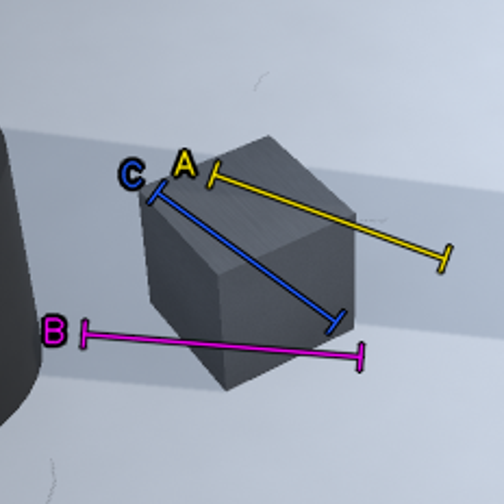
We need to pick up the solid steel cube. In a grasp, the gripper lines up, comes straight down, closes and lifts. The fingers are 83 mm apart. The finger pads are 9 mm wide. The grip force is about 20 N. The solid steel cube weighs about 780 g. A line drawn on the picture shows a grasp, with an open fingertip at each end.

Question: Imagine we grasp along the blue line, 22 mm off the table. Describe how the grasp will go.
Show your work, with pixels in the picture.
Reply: Open fingertips: (157, 192) and (335, 322)
Way in: clear.
The fingers overlap it by 24 mm from their tips.
Width at the pads: 47 mm
Once gripped, the pads press on it about 5° from head-on.
Weight: about 780 g
Center of mass: (248, 259), 2 mm horizontally from the middle of where it's gripped
The pads can hold that.
Answer: It's held firmly, and lifts cleanly.
